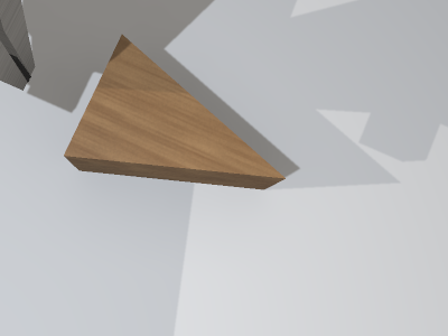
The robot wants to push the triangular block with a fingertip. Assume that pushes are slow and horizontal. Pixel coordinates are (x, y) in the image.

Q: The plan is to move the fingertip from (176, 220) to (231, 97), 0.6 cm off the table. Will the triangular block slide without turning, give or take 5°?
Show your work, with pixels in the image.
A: In the image, it goes mostly up.
The center of mass is at (156, 133). Projected to the push's height, it's at (156, 139).
The push's line passes right of the center of mass.
Pushing up, right of the center of mass, turns it counterclockwise.
Answer: No
